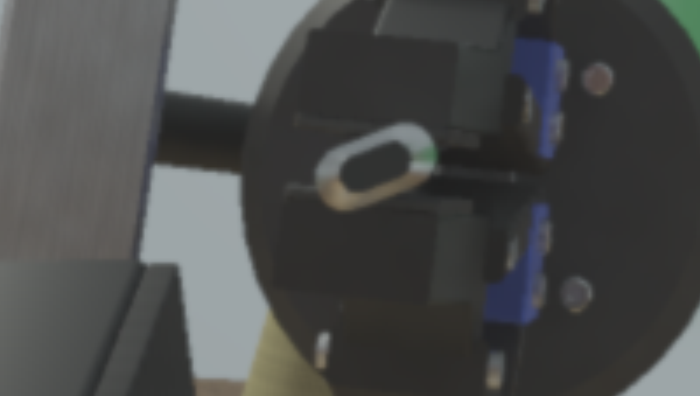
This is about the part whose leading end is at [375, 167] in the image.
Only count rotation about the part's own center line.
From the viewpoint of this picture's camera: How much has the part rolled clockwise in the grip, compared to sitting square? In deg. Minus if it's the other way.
-27
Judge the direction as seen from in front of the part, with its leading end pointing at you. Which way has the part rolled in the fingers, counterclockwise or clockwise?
Counterclockwise
